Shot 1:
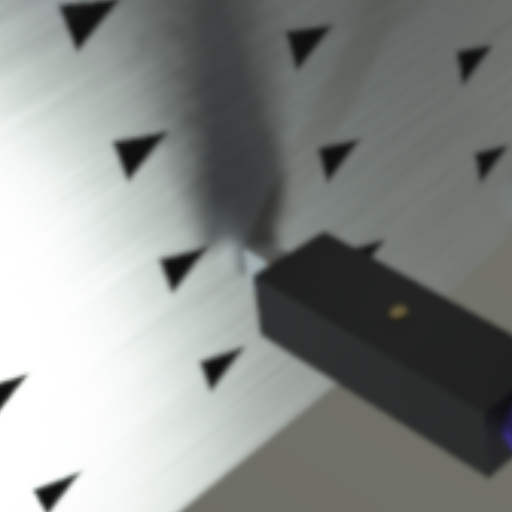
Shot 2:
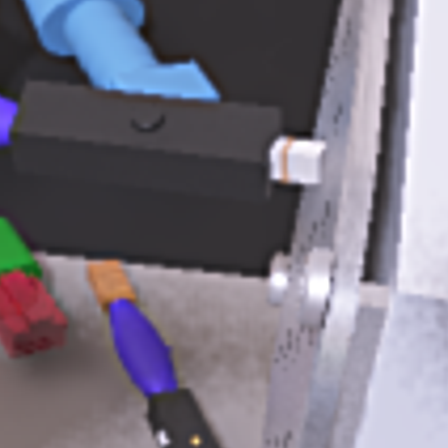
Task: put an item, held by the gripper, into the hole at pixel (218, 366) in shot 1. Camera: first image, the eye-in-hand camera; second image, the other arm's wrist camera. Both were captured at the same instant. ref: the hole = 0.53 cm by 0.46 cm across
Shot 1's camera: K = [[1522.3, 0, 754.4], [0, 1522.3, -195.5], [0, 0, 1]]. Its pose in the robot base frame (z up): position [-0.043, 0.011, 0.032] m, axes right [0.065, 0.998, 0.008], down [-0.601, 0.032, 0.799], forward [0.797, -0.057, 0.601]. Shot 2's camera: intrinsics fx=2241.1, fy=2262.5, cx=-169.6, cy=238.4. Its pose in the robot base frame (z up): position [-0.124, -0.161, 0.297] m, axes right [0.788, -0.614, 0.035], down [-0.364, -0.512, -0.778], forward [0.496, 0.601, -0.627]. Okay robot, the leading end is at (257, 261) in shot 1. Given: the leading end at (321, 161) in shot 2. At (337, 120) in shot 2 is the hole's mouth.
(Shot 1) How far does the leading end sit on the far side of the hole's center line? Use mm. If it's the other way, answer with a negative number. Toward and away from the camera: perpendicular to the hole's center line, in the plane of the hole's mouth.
-8.3

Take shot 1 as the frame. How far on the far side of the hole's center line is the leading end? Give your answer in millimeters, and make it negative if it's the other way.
-8.3

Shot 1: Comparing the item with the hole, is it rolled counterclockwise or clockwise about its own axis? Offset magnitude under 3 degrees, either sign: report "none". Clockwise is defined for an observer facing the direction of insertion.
Clockwise

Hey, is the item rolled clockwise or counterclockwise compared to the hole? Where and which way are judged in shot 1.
Clockwise

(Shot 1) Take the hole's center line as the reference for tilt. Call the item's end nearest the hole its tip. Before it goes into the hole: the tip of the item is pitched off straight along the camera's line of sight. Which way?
Away from the lens

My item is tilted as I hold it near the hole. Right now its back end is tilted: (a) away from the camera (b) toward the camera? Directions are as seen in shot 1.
b

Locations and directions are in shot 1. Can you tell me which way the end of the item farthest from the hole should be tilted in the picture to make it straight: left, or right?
Left

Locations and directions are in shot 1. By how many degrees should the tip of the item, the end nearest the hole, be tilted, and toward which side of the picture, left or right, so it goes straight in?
9° to the right

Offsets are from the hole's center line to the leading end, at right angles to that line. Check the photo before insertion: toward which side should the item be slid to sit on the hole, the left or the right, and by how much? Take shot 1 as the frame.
The left, 8.7 mm

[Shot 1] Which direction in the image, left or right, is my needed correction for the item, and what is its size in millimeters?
Left, 8.7 mm
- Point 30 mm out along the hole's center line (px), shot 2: (52, 72)
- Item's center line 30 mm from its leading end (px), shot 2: (56, 129)
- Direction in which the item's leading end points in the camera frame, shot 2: [0.93, 0.13, -0.35]
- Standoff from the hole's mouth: 0.4 mm
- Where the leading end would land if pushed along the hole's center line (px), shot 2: (324, 162)
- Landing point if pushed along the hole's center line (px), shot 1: (255, 259)
